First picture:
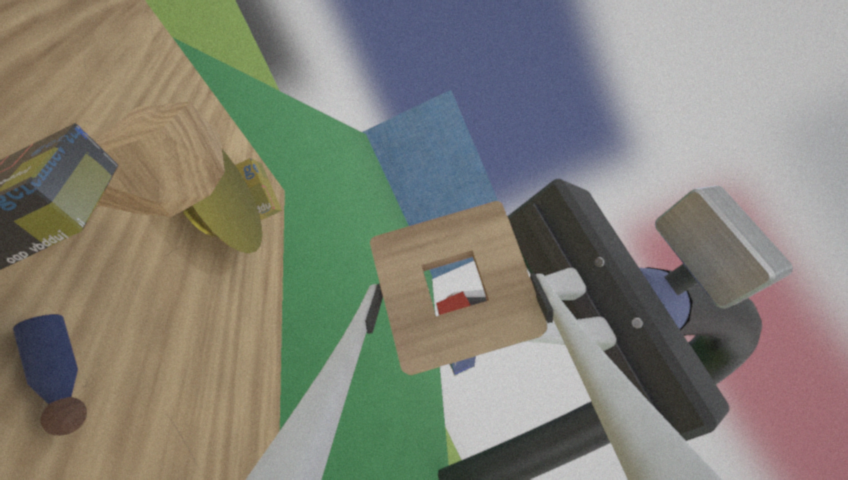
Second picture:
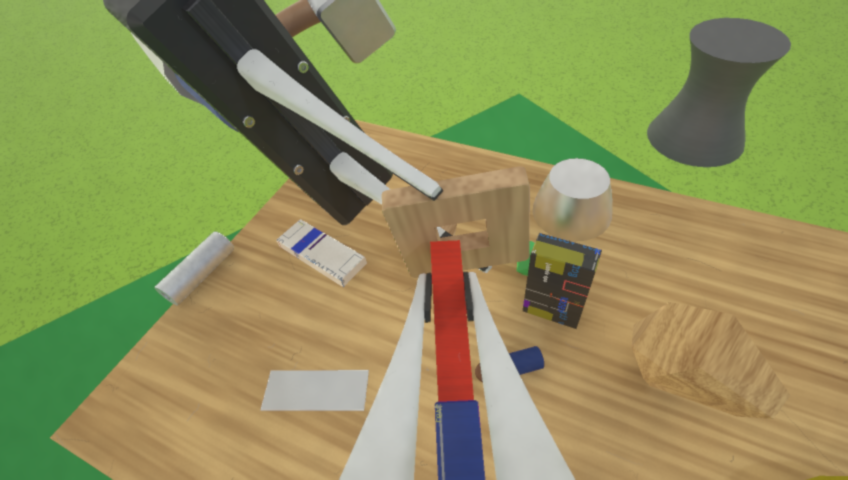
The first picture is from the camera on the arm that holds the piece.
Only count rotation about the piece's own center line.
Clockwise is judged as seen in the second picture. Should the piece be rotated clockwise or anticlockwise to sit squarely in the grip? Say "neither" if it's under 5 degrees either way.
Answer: anticlockwise
